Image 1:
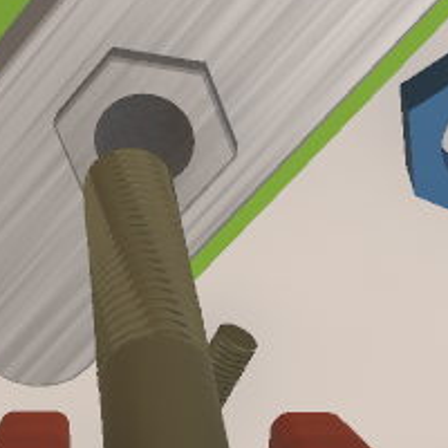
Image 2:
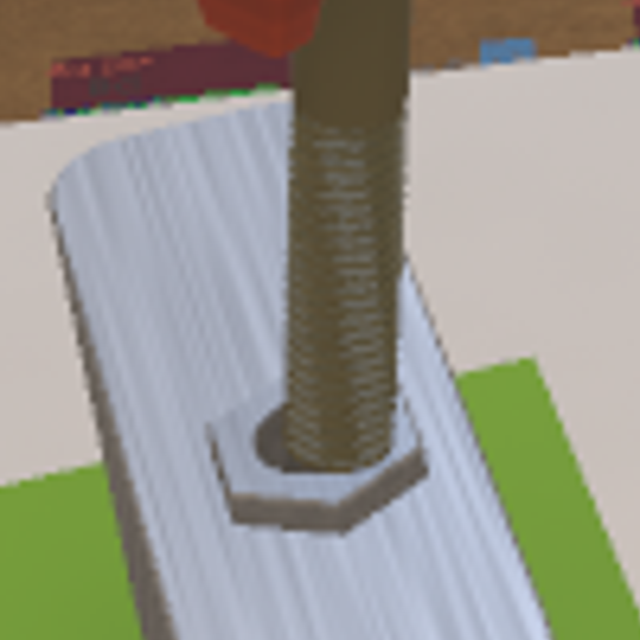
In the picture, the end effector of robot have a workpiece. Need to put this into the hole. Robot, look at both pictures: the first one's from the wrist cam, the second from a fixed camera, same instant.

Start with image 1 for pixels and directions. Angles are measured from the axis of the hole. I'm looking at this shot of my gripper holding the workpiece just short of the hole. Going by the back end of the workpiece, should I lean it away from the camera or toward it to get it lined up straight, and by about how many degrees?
Toward the camera, 3°
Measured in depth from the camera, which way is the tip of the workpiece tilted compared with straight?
Toward the camera
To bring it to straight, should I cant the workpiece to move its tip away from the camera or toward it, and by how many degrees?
Tip away from the camera, 3°
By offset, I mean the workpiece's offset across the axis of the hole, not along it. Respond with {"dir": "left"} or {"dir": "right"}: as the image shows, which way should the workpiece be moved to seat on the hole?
{"dir": "right"}
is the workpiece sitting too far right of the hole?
no
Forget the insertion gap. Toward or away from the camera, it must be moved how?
Toward the camera
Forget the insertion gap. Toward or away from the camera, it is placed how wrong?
Too far away from the camera
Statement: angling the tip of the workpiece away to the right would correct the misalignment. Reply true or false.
true
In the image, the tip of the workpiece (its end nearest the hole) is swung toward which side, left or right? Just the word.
left
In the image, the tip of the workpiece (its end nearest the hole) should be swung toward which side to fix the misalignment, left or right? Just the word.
right
